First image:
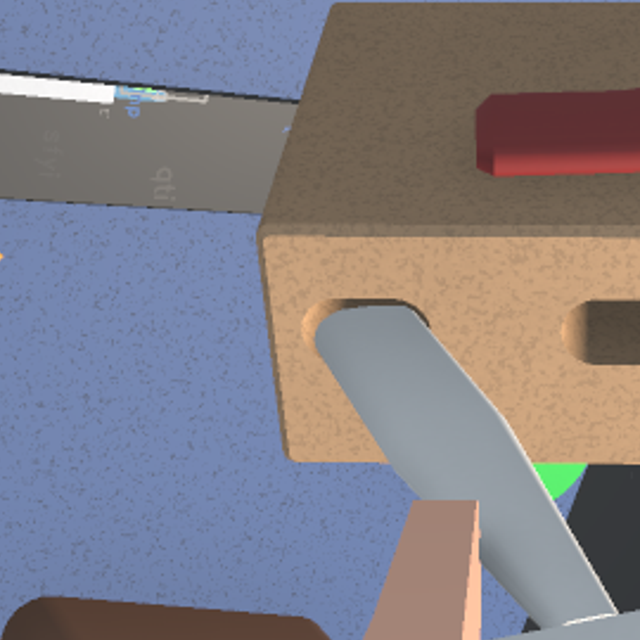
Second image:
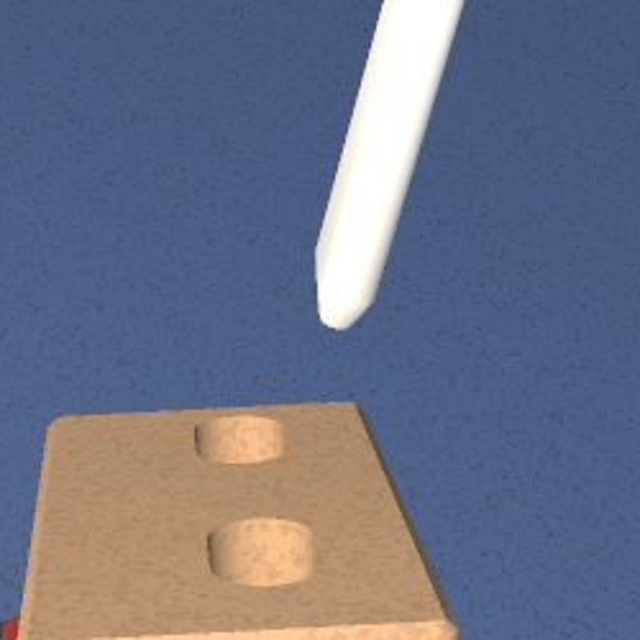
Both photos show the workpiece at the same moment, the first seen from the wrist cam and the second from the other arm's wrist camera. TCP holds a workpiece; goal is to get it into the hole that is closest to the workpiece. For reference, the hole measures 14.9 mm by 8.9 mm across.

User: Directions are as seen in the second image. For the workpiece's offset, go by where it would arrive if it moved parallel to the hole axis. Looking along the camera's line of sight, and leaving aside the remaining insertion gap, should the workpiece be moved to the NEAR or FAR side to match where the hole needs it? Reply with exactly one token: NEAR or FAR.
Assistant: FAR

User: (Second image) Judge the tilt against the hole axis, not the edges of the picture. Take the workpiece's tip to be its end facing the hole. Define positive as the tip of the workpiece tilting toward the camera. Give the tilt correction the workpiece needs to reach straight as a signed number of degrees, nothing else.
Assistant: 20

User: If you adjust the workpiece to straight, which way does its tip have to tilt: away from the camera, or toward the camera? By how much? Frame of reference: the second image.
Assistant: Toward the camera, 20 degrees

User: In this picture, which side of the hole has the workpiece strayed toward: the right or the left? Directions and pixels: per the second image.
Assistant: It has strayed toward the right.

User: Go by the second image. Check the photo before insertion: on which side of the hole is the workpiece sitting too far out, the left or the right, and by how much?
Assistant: The right, 9.5 mm

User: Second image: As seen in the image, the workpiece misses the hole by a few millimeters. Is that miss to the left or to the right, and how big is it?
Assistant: To the right, 9.5 mm

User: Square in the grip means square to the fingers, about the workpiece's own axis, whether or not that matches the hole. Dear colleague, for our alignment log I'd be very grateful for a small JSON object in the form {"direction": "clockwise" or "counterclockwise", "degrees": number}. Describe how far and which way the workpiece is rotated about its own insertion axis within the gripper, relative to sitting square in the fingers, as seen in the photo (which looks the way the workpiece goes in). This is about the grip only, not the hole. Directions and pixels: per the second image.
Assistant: {"direction": "counterclockwise", "degrees": 2}

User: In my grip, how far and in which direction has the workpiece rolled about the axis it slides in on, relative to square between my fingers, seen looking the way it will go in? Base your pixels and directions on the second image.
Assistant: 2° counterclockwise

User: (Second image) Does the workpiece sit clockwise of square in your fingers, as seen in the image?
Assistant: No

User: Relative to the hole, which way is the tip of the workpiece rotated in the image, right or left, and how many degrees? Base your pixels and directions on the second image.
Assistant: Left, 14 degrees

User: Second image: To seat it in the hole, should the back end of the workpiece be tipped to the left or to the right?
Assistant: left

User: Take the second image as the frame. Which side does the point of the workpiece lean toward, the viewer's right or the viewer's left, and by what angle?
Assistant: The viewer's left, 14°
